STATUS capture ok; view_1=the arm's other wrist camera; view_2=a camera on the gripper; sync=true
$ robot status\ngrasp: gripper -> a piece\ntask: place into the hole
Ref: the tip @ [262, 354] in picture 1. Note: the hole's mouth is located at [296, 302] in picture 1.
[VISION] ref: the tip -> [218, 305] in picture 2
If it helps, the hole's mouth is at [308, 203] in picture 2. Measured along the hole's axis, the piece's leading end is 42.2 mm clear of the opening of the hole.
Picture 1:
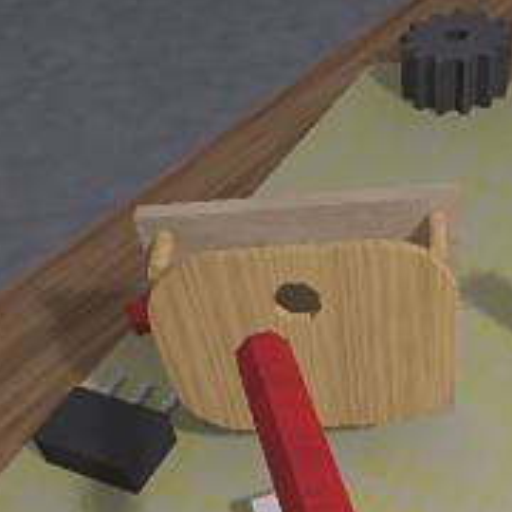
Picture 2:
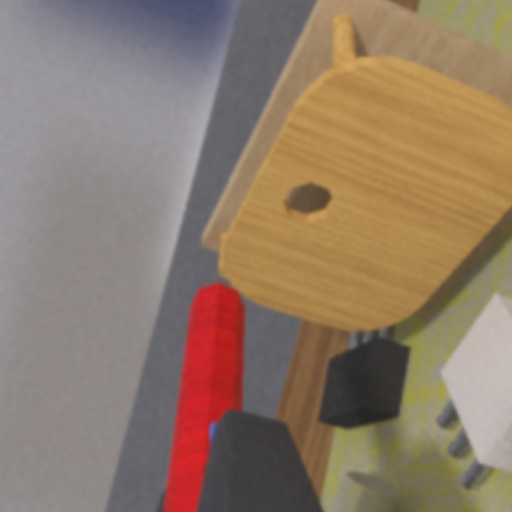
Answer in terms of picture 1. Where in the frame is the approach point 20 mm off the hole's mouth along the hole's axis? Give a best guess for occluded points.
[292, 357]

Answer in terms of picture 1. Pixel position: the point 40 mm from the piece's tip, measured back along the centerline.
[308, 486]

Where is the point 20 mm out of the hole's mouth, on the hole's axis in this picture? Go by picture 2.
[309, 258]

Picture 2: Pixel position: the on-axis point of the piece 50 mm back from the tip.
[206, 449]

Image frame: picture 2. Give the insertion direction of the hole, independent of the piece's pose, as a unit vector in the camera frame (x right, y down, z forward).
[0.06, -0.84, 0.53]

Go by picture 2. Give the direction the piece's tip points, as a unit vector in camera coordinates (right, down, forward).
[0.04, -0.64, 0.76]

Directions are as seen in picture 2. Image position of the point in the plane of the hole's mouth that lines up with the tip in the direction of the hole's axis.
[227, 181]

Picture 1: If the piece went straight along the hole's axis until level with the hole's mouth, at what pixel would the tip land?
[275, 228]

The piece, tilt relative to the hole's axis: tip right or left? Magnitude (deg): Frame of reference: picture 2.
left, 1 degree

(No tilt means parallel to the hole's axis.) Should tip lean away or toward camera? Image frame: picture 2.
toward

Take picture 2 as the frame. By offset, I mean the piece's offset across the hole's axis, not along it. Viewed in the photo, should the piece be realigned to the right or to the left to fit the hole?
Right

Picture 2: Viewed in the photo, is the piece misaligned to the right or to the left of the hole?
Left

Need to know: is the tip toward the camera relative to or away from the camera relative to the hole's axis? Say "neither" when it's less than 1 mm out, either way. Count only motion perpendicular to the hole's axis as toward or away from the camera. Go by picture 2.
toward

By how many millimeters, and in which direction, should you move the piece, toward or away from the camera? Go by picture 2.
6.6 mm away from the camera
